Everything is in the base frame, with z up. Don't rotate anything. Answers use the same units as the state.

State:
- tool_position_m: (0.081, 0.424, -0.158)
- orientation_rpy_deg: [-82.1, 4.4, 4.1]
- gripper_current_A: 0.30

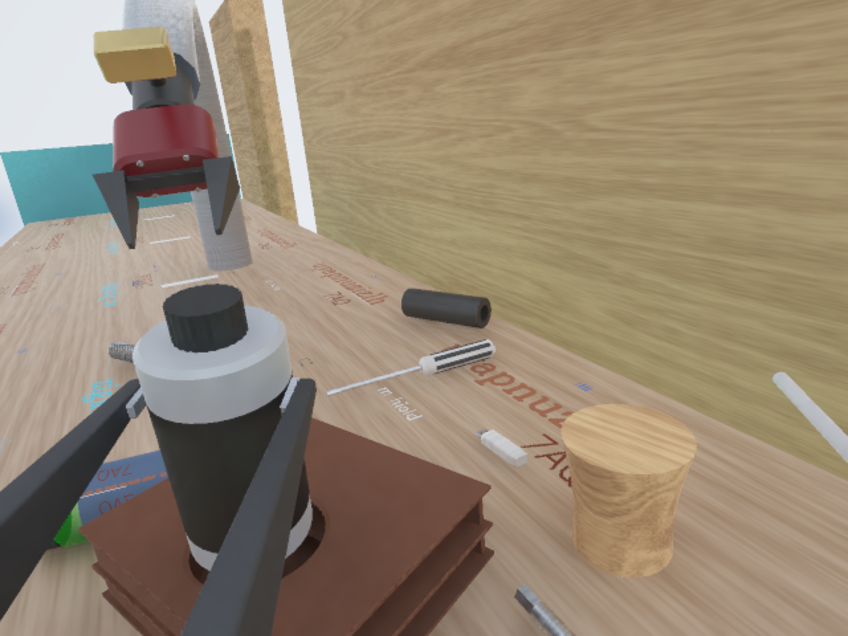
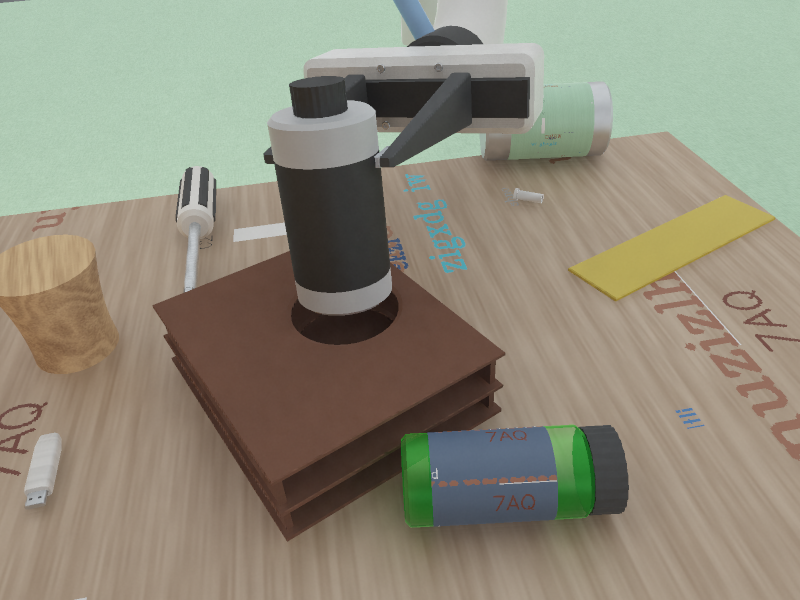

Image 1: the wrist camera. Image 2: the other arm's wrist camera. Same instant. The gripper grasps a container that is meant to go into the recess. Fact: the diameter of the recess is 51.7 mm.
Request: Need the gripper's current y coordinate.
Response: 0.424 m

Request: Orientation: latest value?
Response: [-82.1, 4.4, 4.1]

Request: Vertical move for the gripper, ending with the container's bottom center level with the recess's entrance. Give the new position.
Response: (0.081, 0.424, -0.164)

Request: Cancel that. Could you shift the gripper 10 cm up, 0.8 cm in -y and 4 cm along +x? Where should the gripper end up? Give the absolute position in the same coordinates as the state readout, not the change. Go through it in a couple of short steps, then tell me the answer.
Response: Now at (0.081, 0.424, -0.158)
Move by (0.040, -0.008, 0.100)
x: 0.081 + 0.040 = 0.121
y: 0.424 - 0.008 = 0.416
z: -0.158 + 0.100 = -0.058
So: (0.121, 0.416, -0.058)
